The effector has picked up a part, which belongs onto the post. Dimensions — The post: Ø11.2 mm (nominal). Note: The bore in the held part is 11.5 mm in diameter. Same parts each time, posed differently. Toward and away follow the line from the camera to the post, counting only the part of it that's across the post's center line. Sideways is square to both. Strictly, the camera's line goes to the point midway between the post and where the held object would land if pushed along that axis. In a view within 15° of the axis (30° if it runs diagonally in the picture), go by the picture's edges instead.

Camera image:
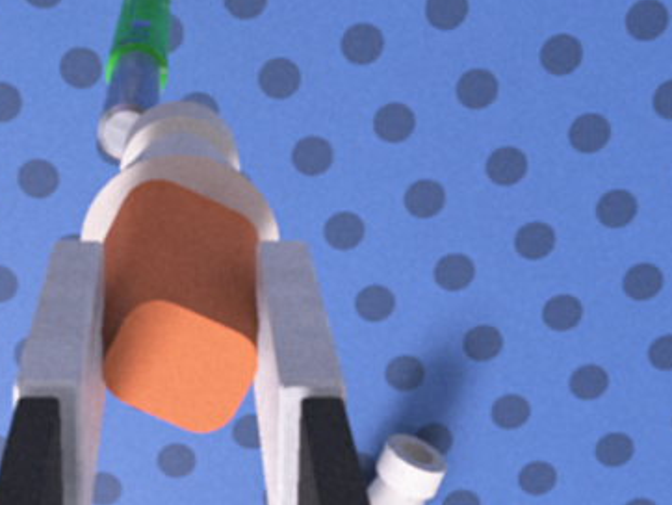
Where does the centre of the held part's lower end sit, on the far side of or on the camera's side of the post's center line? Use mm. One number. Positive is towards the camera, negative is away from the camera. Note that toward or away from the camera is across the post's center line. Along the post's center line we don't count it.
-0.1
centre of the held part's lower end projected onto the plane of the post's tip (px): (180, 137)

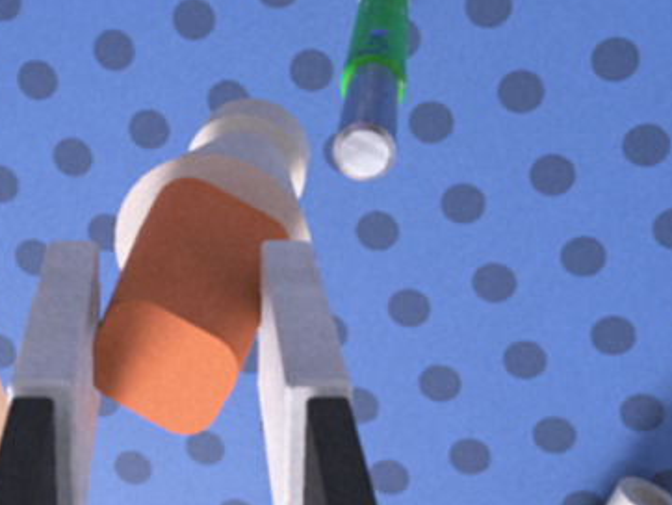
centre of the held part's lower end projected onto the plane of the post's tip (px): (256, 142)

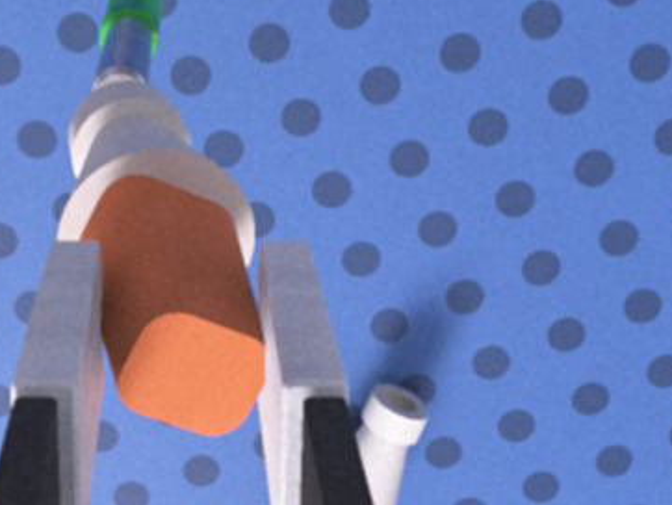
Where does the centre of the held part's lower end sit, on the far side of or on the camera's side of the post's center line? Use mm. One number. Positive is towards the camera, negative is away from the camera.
+1.1
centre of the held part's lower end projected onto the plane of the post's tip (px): (132, 91)

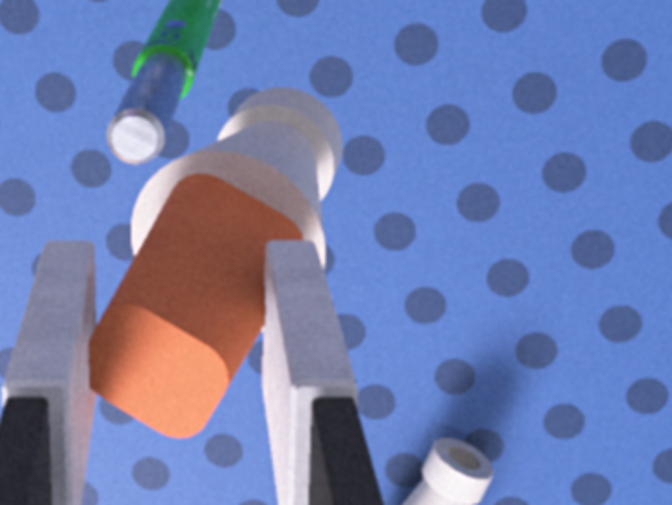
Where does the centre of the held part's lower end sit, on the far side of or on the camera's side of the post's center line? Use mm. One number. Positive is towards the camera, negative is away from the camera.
+11.2
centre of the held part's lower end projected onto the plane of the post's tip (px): (286, 119)

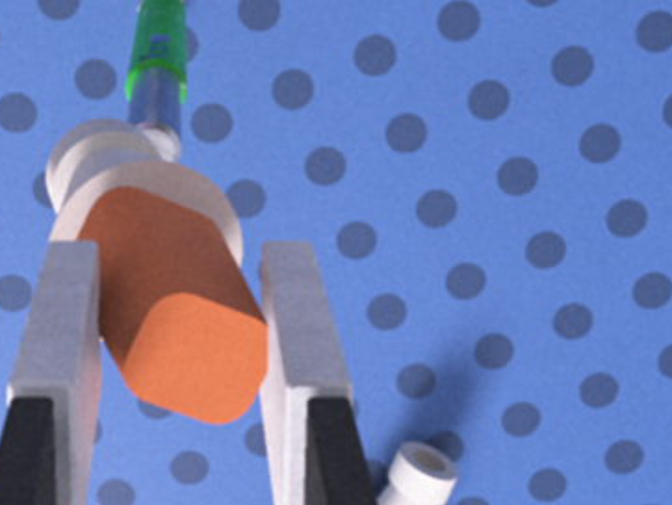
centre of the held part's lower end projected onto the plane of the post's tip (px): (107, 149)

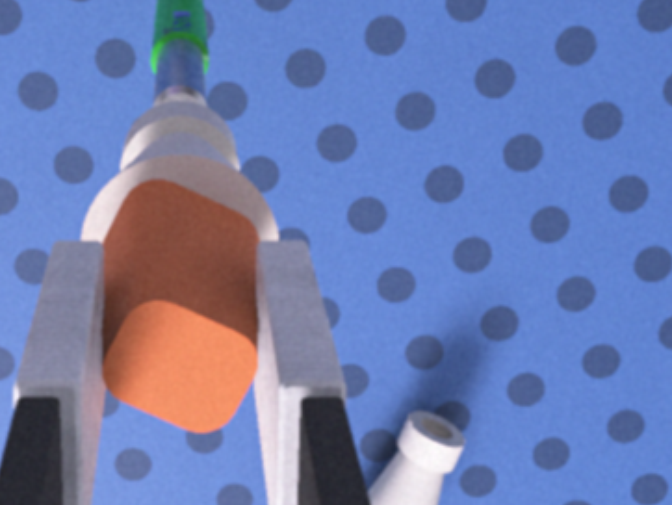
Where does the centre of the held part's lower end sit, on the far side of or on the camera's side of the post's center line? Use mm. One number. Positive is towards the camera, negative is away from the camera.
0.0
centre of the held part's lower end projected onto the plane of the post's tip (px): (180, 114)

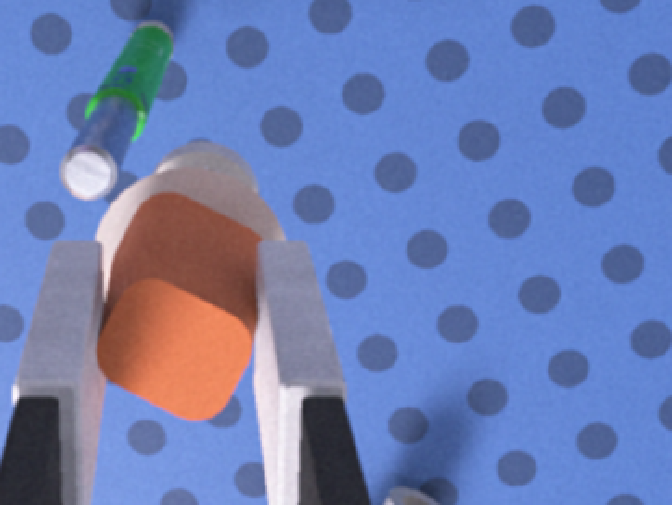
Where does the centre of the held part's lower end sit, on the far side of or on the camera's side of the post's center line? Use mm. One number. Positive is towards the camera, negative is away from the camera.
+7.5
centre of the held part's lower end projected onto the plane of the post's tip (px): (206, 173)

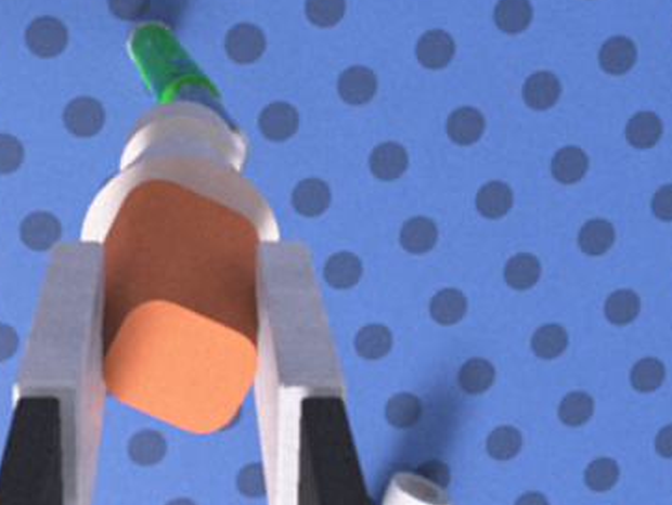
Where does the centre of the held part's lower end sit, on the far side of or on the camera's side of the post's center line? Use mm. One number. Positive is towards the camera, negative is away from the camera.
+7.3
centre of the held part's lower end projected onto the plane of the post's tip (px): (172, 139)
